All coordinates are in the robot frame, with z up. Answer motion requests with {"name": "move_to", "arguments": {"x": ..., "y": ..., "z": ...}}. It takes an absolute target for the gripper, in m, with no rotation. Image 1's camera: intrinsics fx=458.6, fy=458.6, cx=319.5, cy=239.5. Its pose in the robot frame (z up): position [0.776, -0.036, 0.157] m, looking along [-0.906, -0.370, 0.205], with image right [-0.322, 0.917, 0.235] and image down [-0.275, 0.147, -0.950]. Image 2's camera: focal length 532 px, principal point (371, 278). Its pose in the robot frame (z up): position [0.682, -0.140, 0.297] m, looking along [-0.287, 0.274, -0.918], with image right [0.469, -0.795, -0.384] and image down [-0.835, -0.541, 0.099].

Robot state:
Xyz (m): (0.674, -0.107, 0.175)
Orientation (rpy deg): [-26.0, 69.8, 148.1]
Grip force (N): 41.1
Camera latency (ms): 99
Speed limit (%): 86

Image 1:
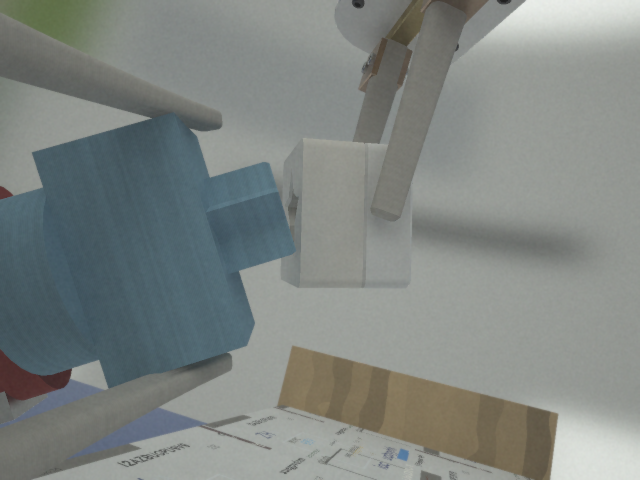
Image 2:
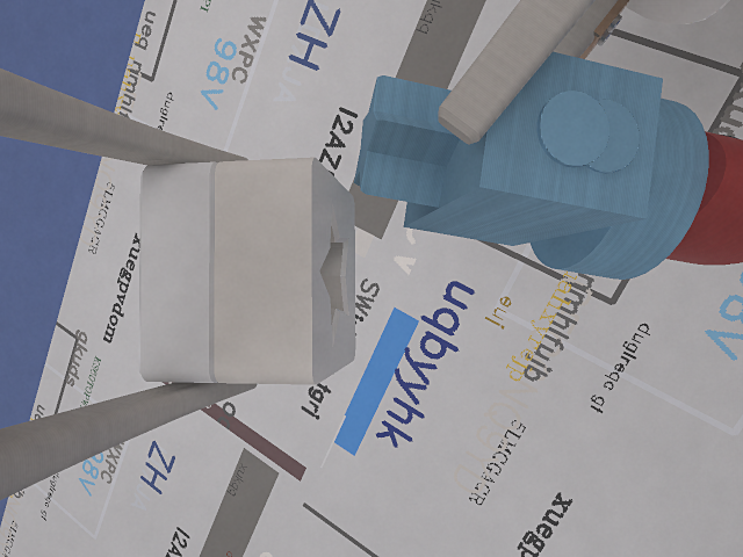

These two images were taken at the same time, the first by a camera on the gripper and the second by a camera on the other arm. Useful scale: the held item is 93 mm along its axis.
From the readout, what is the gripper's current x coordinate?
0.674 m
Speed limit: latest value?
86%
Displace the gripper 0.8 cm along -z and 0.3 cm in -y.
{"name": "move_to", "arguments": {"x": 0.674, "y": -0.110, "z": 0.167}}
